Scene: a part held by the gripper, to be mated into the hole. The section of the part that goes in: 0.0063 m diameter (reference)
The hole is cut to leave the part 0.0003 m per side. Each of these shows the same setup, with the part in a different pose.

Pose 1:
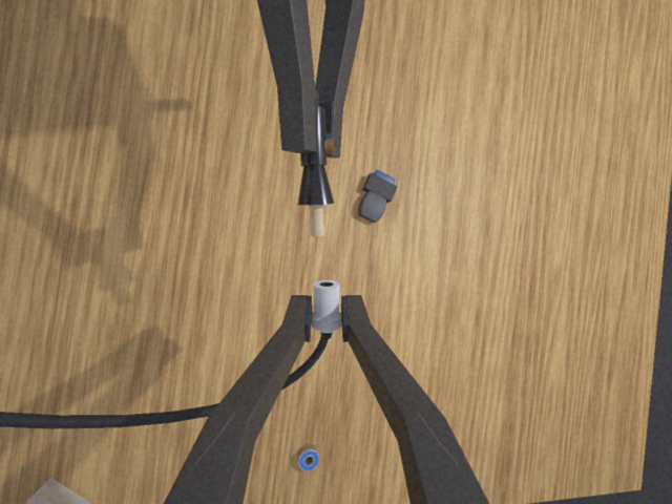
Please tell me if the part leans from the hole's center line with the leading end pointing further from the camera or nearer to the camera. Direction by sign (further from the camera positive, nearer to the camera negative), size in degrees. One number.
-1
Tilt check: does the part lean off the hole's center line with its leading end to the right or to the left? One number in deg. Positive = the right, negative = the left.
2
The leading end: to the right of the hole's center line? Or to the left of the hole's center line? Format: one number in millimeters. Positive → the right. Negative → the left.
-4
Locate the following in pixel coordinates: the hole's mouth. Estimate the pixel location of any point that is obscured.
(326, 284)
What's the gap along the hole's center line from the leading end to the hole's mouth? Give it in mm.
26 mm

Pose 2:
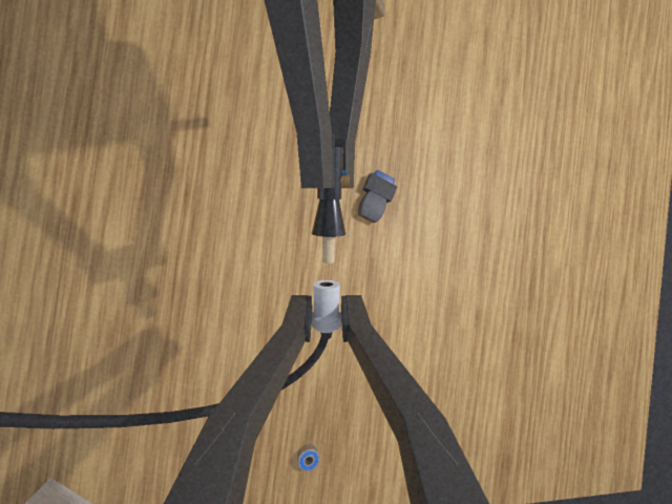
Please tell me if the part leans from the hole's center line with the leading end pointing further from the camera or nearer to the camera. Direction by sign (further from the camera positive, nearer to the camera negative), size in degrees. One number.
2
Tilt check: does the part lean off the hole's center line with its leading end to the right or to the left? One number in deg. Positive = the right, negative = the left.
-1
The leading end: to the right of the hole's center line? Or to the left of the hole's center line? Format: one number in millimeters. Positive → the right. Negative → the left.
1
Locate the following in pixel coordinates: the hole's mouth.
(326, 284)
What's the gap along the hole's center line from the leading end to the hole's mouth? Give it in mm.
11 mm
